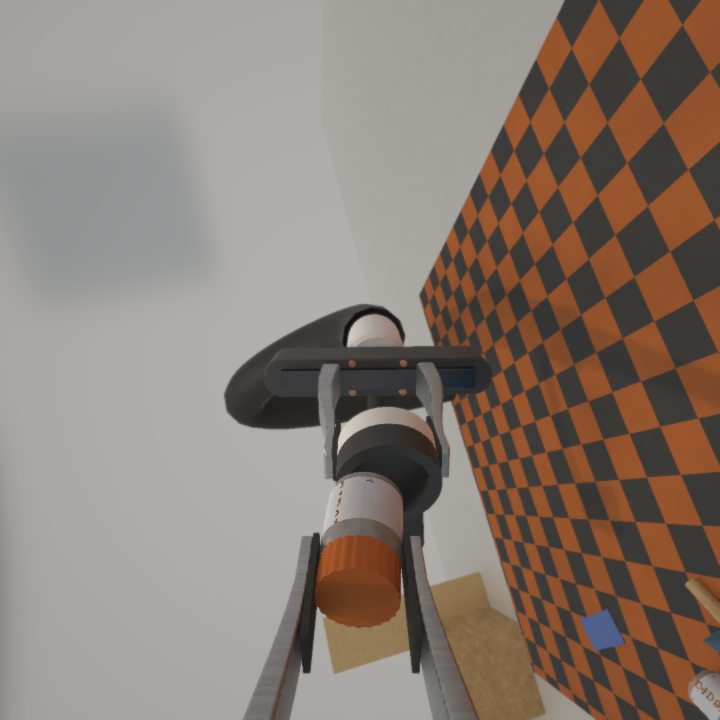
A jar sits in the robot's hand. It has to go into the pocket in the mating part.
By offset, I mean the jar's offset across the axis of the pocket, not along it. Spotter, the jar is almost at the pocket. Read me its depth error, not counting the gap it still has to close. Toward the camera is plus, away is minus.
+5.7 mm

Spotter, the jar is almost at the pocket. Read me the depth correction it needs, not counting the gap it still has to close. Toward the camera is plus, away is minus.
-5.7 mm

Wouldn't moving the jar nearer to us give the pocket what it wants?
No

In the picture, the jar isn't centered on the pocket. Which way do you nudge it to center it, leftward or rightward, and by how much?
Rightward, 8.7 mm

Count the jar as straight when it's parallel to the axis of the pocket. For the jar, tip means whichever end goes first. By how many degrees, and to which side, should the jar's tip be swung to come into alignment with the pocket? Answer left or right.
4.2 degrees, left

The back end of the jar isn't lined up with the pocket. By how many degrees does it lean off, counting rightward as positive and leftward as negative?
-4.2°

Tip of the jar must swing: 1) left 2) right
1

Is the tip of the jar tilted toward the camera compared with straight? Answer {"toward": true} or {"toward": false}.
{"toward": false}

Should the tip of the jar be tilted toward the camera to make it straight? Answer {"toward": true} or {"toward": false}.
{"toward": true}
